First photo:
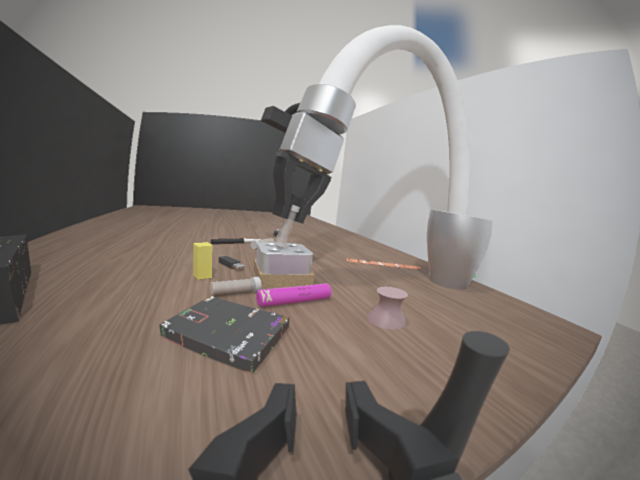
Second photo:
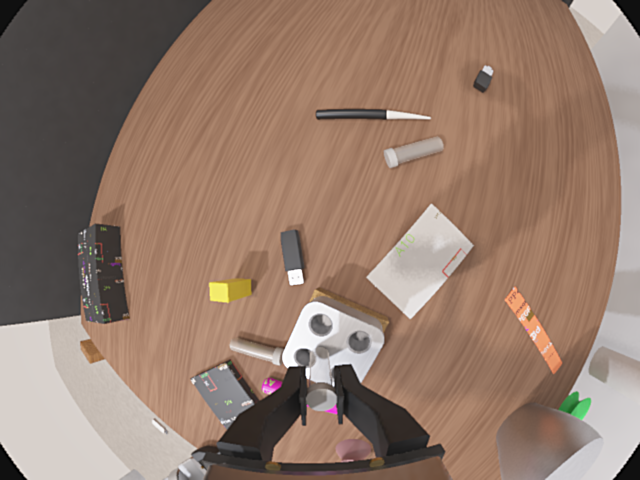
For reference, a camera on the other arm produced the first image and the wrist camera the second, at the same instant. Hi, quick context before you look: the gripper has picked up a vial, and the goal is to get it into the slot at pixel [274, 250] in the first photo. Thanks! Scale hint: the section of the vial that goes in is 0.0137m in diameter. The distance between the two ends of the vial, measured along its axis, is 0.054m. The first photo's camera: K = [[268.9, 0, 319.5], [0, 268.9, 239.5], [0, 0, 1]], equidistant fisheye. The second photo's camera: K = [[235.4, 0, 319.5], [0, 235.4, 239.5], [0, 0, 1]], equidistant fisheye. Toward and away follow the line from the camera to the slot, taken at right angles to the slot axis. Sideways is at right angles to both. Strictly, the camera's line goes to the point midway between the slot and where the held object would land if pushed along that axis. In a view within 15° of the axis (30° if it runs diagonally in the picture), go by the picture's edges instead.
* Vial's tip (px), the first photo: (279, 246)
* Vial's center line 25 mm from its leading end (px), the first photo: (286, 227)
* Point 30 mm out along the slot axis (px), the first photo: (276, 225)
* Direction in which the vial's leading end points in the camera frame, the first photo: [-0.32, 0.94, 0.07]
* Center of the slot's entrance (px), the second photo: (304, 358)
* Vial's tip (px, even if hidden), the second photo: (319, 354)
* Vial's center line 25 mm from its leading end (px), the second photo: (320, 372)
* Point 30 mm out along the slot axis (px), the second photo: (292, 376)
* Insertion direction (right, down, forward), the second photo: [0.20, 0.06, 0.98]
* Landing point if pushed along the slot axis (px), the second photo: (320, 353)
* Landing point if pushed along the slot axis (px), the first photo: (279, 248)

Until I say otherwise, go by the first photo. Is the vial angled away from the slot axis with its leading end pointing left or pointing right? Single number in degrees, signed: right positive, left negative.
-13

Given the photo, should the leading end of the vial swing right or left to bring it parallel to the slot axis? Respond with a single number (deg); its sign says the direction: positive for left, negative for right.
-13

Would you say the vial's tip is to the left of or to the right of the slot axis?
Right

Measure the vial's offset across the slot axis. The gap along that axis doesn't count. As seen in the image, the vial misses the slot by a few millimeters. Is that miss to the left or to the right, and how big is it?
To the right, 6.5 mm

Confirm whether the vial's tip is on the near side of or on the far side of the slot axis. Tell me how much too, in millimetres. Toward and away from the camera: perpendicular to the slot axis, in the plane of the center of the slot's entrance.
Far side, 11.4 mm

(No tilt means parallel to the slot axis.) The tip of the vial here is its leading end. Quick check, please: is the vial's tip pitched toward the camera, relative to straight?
Yes

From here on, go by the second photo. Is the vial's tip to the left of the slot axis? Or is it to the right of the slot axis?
Right

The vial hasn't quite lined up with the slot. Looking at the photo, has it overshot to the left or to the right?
It has overshot to the right.
